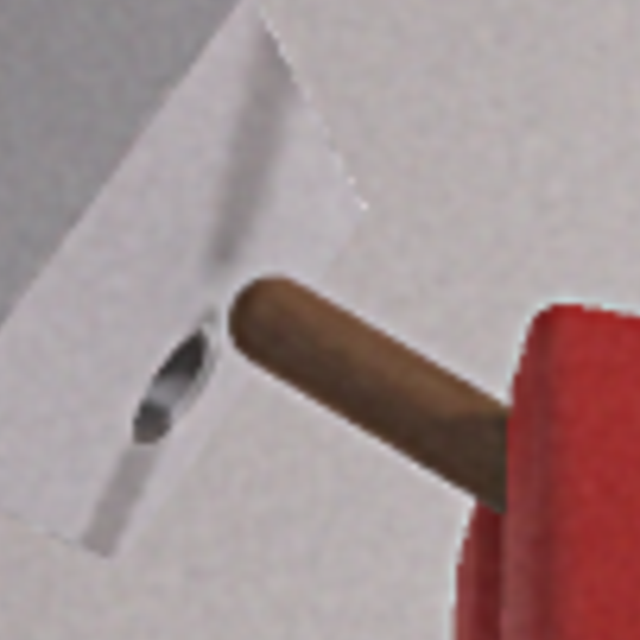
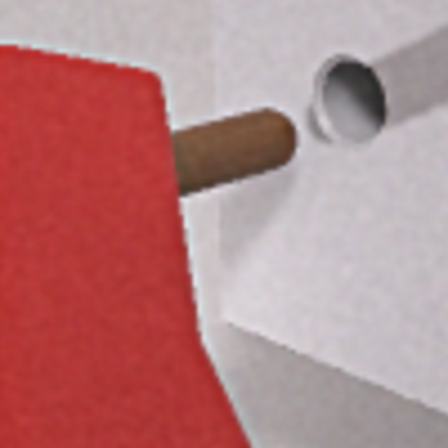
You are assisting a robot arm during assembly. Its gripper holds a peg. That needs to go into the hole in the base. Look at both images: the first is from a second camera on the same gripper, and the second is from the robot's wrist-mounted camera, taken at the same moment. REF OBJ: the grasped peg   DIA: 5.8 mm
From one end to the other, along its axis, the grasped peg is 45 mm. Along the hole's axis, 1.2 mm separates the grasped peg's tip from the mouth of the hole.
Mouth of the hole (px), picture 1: (178, 385)
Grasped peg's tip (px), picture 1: (237, 299)
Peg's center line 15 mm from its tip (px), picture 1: (438, 420)
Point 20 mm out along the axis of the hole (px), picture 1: (437, 555)
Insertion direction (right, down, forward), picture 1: [-0.83, -0.52, 0.21]
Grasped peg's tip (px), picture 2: (289, 133)
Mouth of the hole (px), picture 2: (348, 102)
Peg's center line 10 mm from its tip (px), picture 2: (205, 156)
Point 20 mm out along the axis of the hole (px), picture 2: (173, 143)
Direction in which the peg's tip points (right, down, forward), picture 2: [0.85, -0.18, 0.49]
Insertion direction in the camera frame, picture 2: [0.84, -0.15, 0.51]
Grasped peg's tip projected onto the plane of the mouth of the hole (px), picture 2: (298, 131)
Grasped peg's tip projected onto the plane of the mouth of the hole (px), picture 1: (221, 289)
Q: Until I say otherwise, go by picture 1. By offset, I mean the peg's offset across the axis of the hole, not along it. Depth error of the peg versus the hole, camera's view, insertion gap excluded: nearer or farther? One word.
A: nearer
